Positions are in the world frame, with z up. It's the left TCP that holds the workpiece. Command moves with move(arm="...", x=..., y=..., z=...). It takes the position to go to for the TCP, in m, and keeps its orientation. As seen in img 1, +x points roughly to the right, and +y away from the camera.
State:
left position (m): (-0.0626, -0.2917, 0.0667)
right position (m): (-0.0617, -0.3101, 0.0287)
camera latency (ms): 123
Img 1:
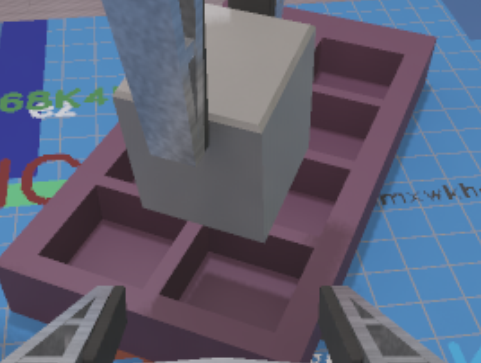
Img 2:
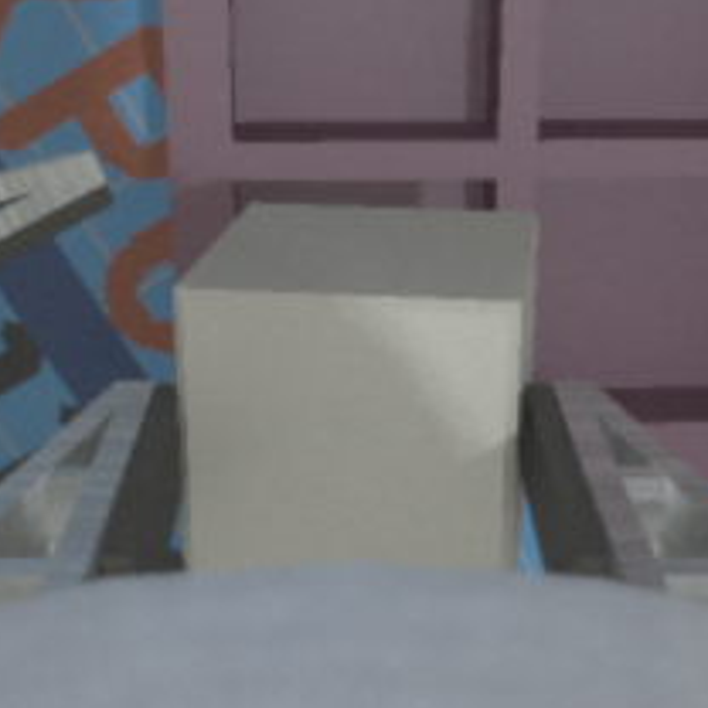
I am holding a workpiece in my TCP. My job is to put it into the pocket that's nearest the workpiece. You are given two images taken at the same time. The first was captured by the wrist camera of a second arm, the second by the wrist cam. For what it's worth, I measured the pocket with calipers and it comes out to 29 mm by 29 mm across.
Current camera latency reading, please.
123 ms
